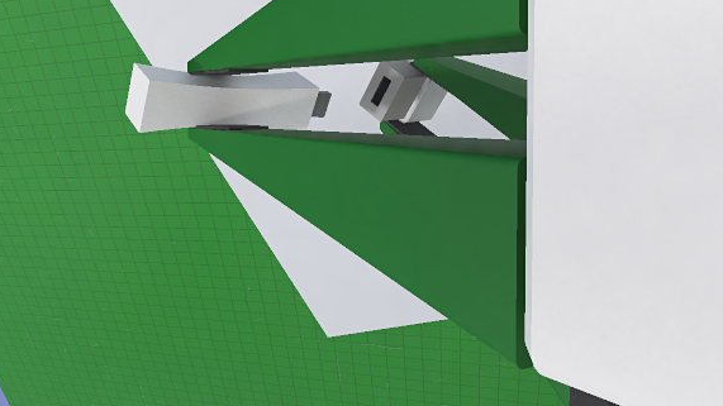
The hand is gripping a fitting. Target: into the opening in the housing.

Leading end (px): (326, 104)
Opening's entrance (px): (380, 91)
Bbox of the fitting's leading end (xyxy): [321, 91, 331, 116]
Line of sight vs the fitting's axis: 53 degrees
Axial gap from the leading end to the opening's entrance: 18.1 mm
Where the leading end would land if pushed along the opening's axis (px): (365, 100)
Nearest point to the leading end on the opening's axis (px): (341, 94)
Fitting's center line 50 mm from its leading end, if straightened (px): (201, 116)

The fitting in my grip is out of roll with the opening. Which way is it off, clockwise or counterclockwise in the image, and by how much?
Counterclockwise, by 10°.

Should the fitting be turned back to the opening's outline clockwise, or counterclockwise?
clockwise

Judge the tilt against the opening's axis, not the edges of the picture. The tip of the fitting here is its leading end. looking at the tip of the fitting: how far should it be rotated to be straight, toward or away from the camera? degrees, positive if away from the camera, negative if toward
+9°

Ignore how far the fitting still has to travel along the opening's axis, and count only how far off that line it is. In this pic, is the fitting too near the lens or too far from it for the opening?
Too far

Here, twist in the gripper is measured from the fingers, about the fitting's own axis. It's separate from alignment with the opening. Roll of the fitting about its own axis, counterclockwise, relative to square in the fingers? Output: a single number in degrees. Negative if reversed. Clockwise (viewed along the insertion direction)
-24

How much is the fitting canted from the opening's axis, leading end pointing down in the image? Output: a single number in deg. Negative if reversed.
6

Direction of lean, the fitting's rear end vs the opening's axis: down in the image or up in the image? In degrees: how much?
Up, 6 degrees
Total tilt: 11 degrees
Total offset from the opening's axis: 6.9 mm
